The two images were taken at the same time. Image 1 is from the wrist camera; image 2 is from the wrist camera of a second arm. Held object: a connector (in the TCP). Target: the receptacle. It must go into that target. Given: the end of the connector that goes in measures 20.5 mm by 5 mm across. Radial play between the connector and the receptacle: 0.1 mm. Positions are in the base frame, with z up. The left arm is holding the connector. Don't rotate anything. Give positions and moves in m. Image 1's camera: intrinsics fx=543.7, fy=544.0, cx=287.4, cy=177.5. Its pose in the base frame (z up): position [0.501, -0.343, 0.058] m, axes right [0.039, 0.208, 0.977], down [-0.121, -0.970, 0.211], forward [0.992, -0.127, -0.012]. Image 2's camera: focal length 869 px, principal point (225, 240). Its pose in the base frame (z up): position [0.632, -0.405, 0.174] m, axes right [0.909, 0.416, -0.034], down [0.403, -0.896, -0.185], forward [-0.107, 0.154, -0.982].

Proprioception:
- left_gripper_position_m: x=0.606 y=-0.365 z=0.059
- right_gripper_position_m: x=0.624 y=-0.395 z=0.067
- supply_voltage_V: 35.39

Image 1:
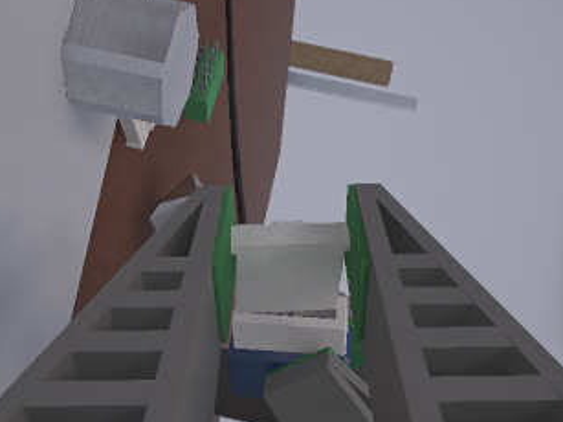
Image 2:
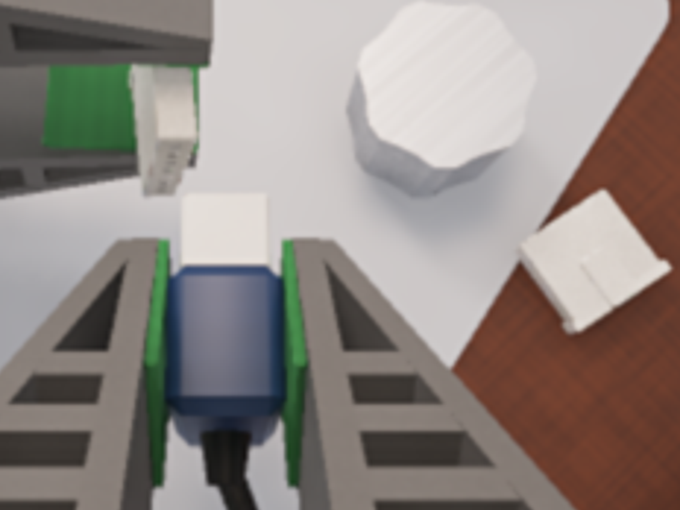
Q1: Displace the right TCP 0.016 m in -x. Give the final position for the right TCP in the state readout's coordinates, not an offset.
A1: x=0.608 y=-0.395 z=0.067

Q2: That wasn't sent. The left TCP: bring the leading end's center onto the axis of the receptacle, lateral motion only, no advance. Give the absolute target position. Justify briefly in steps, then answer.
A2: Now at x=0.606 y=-0.365 z=0.059
Move by x=0.007 y=0.003 z=0.000
x: 0.606 + 0.007 = 0.613
y: -0.365 + 0.003 = -0.362
z: 0.059 + 0.000 = 0.059
Answer: x=0.613 y=-0.362 z=0.059
